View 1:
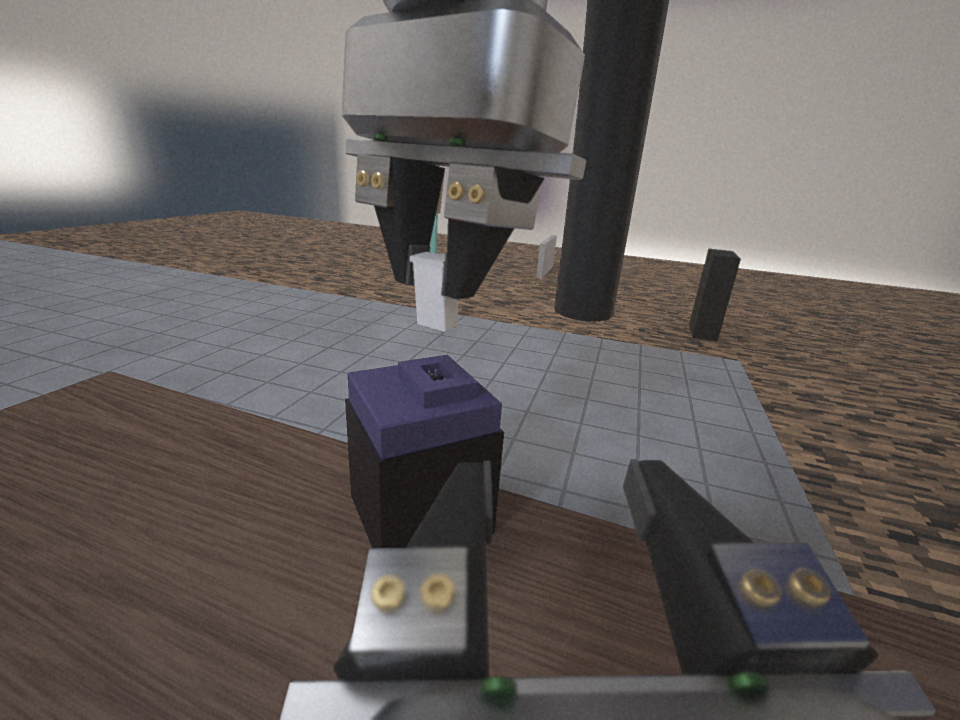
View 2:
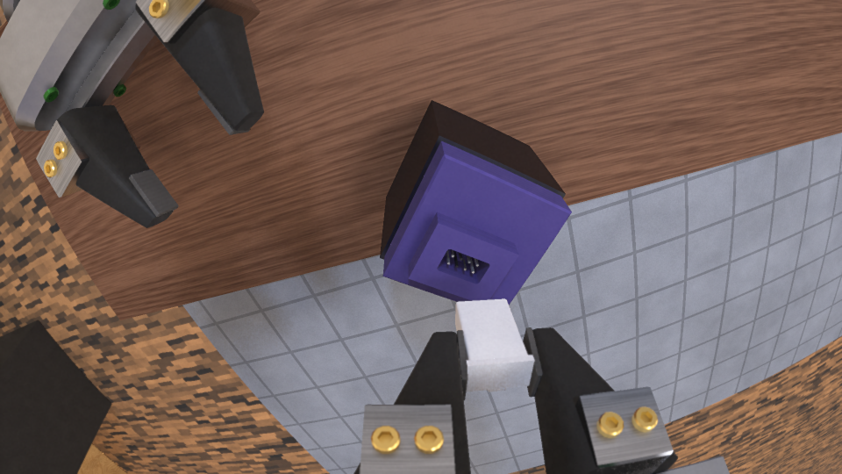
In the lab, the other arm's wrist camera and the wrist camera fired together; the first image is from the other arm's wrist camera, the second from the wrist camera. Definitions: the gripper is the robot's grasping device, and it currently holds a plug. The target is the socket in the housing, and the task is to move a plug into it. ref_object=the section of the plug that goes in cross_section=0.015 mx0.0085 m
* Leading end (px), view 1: [437, 325]
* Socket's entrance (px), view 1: [436, 371]
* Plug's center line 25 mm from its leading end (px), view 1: [434, 262]
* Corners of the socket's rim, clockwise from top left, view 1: [419, 365], [439, 362], [455, 377], [434, 381]
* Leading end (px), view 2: [480, 311]
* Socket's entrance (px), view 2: [463, 267]
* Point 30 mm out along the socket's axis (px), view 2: [475, 330]
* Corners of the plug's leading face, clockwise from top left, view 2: [455, 301], [506, 298], [504, 321], [454, 324]
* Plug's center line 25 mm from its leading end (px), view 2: [498, 370]
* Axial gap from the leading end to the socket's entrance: 18 mm
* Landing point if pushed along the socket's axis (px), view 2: [473, 276]
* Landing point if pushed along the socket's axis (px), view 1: [436, 366]
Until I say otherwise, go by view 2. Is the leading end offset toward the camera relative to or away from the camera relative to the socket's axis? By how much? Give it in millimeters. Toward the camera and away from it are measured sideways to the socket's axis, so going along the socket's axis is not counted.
Away, 4 mm
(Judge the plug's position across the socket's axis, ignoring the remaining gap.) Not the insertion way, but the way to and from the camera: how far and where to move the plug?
4 mm closer to the camera
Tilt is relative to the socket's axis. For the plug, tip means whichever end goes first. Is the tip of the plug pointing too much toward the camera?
No
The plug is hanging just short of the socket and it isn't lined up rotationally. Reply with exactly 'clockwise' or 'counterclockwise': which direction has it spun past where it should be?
counterclockwise
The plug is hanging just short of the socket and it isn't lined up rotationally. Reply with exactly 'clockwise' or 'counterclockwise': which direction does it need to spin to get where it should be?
clockwise
